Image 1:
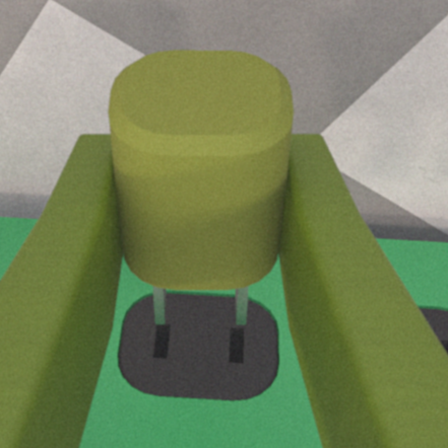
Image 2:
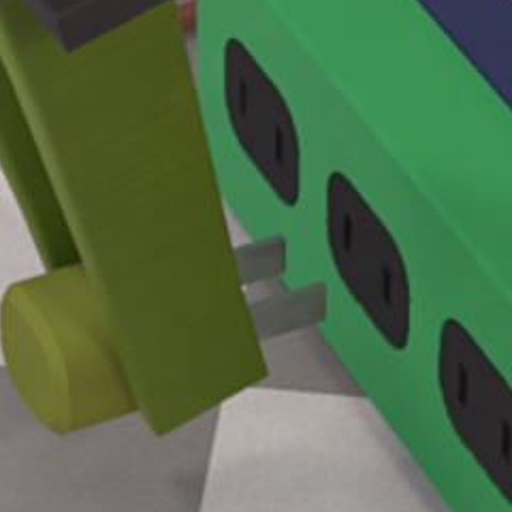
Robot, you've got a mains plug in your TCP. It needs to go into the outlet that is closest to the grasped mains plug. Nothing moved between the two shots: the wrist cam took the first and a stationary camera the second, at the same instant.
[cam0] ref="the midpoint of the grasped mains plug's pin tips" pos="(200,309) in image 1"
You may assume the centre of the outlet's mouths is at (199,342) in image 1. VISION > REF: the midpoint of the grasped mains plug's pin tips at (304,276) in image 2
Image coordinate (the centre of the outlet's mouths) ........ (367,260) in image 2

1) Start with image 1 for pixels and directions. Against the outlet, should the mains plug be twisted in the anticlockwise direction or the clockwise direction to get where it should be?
clockwise
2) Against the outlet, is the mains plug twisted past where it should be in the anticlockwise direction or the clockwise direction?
anticlockwise
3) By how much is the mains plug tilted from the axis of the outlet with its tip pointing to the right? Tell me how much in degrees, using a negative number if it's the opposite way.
1
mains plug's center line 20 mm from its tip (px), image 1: (200,226)
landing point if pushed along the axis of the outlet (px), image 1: (199,346)
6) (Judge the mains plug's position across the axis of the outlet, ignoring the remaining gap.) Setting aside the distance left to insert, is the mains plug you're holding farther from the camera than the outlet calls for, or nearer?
Nearer
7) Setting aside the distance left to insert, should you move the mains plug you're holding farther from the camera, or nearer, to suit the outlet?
Farther
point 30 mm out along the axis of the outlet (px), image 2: (183,319)
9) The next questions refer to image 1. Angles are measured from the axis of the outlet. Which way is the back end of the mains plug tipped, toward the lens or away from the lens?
Toward the lens
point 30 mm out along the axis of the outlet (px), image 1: (204,220)
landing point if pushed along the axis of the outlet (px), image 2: (367,256)
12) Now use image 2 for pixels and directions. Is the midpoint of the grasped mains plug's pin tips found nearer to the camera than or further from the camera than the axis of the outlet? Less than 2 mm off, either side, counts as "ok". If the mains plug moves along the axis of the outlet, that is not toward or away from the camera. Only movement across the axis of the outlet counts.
ok
